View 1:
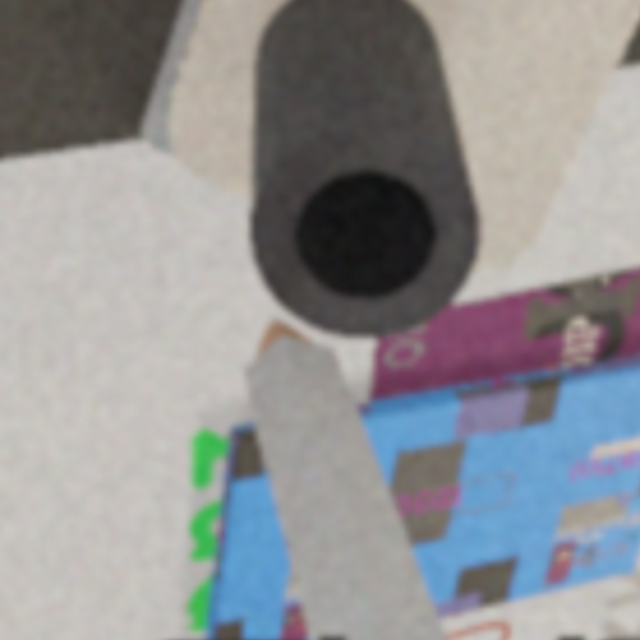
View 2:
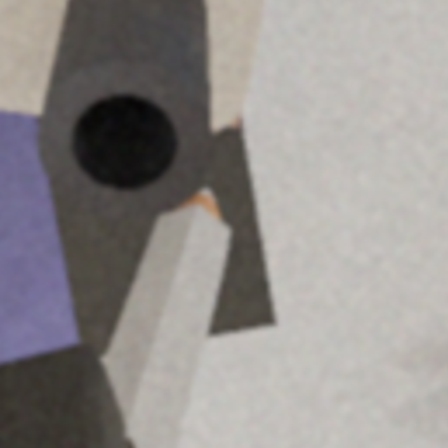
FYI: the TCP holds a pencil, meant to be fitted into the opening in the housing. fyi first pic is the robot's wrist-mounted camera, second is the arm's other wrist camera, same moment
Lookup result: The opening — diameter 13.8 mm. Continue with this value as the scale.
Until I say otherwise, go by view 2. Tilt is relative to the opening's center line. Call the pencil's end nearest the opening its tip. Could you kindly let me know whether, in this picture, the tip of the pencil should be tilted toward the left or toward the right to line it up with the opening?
The tip should be tilted toward the left.
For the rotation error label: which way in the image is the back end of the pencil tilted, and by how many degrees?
Left, 7.4°
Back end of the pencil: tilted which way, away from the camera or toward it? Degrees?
Toward the camera, 5.2°
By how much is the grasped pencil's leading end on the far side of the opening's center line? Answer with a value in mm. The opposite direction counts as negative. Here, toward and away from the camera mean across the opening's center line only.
+6.8
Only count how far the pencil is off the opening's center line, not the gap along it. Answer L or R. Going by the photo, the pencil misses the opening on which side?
R
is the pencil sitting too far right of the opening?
yes
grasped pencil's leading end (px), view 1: x=273, y=320
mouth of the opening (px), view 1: x=366, y=236
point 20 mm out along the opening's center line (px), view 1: x=376, y=333
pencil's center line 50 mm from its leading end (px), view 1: x=352, y=567
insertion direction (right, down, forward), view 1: [-0.08, -0.52, 0.85]
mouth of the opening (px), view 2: x=124, y=143
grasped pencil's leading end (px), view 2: x=206, y=193
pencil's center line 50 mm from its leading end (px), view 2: x=147, y=382
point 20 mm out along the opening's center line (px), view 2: x=117, y=216
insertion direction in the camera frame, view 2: [0.09, -0.52, 0.85]
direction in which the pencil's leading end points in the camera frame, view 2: [0.22, -0.43, 0.87]
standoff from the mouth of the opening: 0.2 mm
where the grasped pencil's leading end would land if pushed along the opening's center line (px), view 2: x=206, y=192
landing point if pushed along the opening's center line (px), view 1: x=273, y=319
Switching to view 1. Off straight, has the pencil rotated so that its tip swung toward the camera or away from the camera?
Away from the camera
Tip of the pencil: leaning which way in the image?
Left
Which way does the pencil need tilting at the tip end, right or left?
Right
